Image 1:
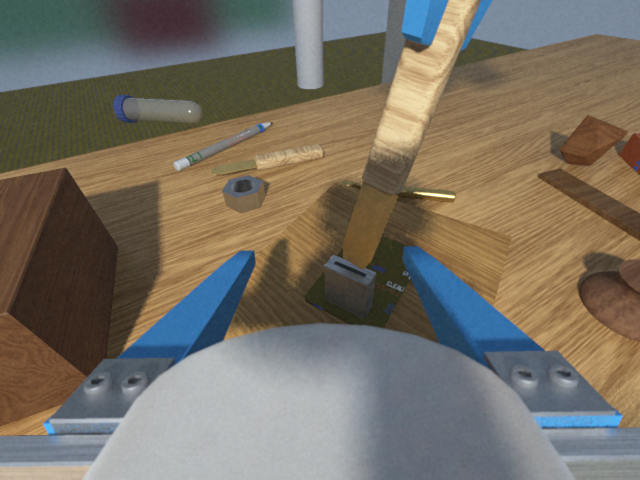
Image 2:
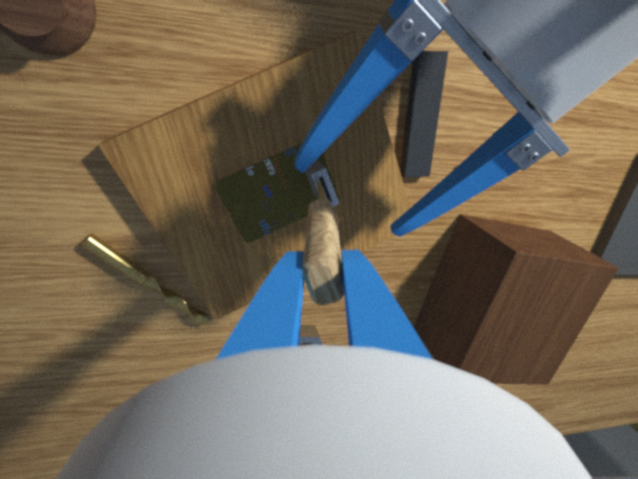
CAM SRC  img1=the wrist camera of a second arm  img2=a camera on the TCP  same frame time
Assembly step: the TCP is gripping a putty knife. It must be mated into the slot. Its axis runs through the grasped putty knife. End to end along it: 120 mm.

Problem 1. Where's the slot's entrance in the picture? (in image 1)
(349, 268)

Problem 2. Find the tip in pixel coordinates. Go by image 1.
(352, 263)

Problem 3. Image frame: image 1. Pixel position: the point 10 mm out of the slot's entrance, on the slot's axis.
(350, 255)

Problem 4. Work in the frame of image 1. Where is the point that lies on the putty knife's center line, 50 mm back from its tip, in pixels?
(384, 178)

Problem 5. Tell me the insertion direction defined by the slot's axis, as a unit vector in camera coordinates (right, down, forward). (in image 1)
[0.02, 0.73, 0.68]

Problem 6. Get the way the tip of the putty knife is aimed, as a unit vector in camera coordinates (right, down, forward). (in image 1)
[-0.22, 0.78, 0.59]

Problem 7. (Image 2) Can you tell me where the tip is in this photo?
(323, 191)

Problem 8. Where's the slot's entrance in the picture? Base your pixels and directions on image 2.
(325, 189)

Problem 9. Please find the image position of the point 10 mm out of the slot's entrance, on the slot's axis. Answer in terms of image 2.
(329, 194)

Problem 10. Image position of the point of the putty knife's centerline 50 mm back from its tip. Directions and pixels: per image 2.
(323, 217)

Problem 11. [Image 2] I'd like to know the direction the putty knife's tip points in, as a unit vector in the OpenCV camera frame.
[0.01, -0.37, 0.93]

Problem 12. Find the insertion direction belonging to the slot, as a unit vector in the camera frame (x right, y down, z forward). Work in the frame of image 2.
[-0.24, -0.42, 0.87]

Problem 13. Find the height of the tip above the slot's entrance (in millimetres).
2 mm

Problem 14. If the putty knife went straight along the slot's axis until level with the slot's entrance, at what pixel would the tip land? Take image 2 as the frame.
(322, 190)

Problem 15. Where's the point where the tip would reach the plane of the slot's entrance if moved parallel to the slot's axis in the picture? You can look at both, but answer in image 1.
(352, 266)

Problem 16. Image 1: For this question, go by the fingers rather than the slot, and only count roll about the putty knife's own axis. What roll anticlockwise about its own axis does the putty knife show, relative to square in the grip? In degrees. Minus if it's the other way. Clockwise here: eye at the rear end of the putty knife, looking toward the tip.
16

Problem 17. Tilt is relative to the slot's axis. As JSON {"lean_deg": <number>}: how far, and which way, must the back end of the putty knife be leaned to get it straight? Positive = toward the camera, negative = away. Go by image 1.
{"lean_deg": 7}

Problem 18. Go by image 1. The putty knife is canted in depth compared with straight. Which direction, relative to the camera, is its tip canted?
Toward the camera

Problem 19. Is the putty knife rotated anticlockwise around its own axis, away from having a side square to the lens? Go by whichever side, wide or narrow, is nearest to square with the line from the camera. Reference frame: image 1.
no

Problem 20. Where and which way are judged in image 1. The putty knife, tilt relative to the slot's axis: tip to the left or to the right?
left

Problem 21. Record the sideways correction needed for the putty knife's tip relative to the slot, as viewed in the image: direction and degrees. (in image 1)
Right, 13°

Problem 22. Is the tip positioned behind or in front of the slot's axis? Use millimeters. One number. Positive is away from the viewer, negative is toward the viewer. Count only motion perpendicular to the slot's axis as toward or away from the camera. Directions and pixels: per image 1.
2

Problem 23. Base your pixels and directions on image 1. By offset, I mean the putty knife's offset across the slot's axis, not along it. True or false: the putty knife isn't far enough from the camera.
False

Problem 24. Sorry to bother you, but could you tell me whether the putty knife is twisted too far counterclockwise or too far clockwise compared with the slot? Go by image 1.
Clockwise

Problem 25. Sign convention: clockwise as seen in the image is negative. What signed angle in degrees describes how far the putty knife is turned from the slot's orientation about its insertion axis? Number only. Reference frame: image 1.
-4
